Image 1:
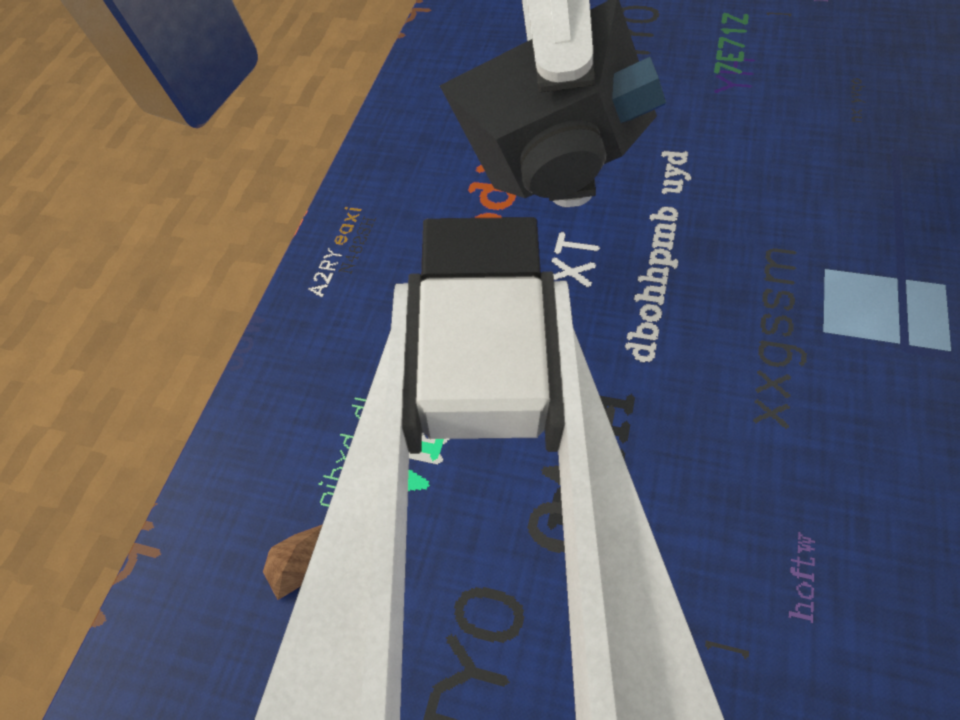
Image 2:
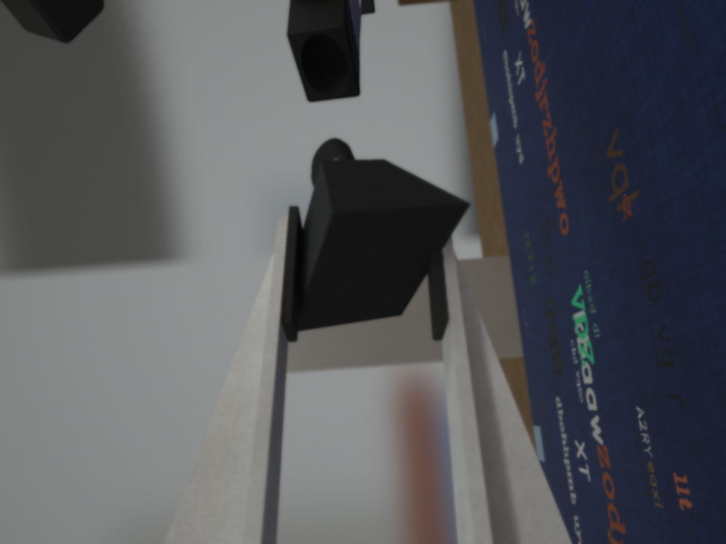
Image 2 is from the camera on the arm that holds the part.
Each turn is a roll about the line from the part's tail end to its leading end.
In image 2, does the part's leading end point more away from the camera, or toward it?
away

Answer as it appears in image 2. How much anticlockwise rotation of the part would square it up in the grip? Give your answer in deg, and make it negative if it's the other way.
+17

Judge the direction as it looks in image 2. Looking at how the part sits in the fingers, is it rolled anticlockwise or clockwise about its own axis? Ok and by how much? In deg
clockwise, 17 degrees

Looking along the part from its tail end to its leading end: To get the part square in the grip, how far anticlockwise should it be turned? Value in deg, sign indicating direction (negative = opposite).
+17
